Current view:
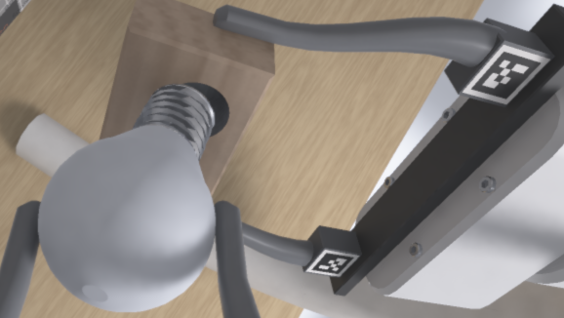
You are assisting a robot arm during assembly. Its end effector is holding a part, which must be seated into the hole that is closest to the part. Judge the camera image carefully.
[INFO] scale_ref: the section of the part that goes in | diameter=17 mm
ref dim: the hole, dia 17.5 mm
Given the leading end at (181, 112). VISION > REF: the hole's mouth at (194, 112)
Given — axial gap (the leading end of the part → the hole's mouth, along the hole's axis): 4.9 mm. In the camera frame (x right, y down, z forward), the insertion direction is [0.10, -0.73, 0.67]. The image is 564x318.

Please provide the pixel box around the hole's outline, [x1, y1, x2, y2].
[160, 82, 229, 139]
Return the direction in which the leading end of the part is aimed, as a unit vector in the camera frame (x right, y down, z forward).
[0.27, -0.70, 0.66]
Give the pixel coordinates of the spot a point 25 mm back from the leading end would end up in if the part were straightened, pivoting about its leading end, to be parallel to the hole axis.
(169, 184)
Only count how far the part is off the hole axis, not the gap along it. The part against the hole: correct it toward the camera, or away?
away
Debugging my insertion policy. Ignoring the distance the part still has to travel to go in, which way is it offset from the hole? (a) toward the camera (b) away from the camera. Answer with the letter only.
a
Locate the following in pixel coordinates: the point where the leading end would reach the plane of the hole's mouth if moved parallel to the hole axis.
(183, 100)
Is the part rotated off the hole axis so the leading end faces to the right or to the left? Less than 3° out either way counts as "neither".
right
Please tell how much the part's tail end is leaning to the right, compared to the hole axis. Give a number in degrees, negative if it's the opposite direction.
-10
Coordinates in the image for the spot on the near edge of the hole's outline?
(199, 82)
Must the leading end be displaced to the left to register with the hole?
no
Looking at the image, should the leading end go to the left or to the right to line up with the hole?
right
